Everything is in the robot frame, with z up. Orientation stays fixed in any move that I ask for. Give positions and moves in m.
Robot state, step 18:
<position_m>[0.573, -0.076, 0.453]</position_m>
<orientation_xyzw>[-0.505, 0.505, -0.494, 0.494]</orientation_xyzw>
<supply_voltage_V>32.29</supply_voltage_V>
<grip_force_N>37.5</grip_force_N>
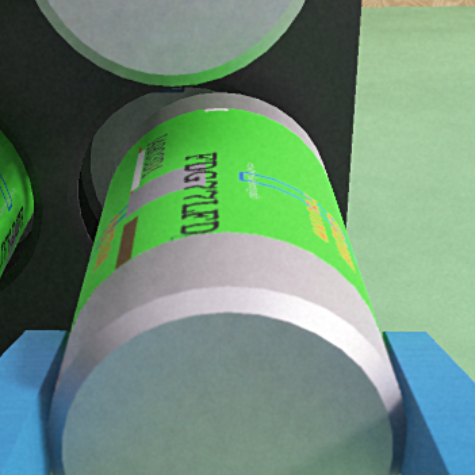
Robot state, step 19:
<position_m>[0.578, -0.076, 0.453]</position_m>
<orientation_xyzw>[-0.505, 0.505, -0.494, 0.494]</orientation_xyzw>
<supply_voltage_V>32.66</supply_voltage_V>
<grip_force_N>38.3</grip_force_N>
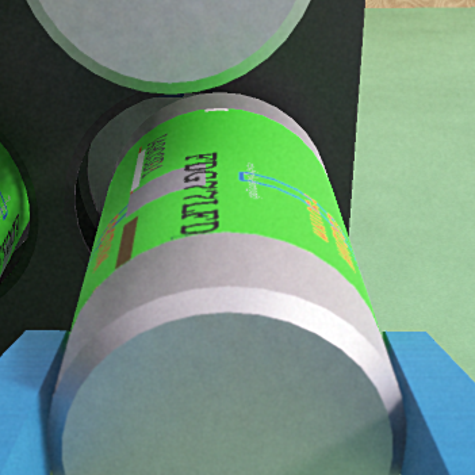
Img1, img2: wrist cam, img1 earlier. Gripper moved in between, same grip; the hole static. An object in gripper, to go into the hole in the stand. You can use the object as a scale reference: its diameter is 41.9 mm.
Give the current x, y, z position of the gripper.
[0.578, -0.076, 0.453]
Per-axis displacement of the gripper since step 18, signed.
[0.005, 0.000, 0.000]
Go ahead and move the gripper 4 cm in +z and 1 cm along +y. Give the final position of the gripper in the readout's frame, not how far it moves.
[0.578, -0.066, 0.493]
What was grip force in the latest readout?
38.3 N
